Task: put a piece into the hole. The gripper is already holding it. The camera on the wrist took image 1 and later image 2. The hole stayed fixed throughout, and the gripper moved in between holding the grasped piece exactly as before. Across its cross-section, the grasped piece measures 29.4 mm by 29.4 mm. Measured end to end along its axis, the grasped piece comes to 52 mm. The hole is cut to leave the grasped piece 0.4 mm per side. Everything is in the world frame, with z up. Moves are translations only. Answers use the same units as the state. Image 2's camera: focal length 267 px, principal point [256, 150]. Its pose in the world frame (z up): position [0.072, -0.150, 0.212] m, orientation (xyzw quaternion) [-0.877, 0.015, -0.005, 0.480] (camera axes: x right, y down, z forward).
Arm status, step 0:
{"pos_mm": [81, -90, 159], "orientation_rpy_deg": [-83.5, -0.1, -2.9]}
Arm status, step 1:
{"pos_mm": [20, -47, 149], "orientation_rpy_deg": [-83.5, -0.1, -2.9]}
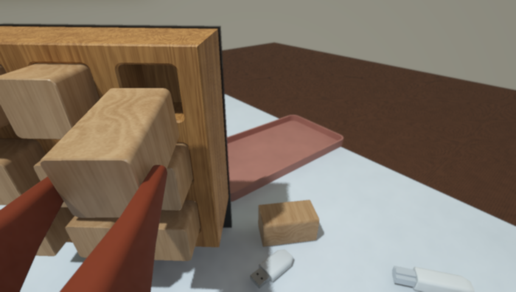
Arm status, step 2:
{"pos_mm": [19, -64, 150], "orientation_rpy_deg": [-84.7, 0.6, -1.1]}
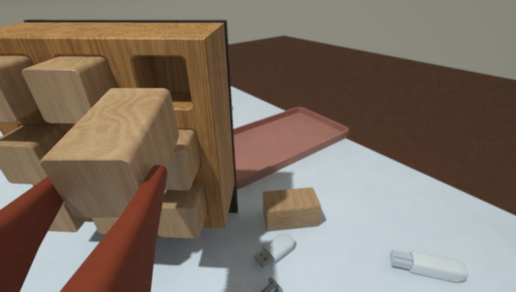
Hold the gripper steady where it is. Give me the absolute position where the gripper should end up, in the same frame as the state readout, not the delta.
[19, -64, 150]
